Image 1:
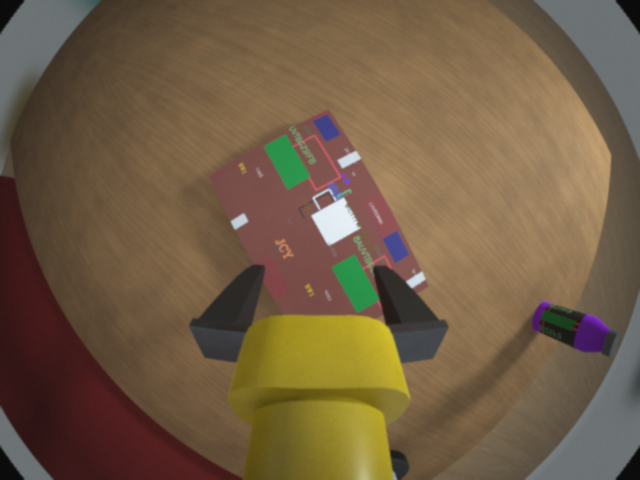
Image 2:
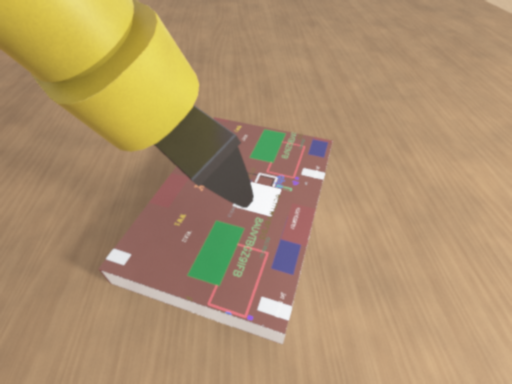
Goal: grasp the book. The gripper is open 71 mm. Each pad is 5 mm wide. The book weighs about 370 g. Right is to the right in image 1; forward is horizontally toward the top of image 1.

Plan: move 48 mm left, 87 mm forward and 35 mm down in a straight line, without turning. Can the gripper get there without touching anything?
Yes
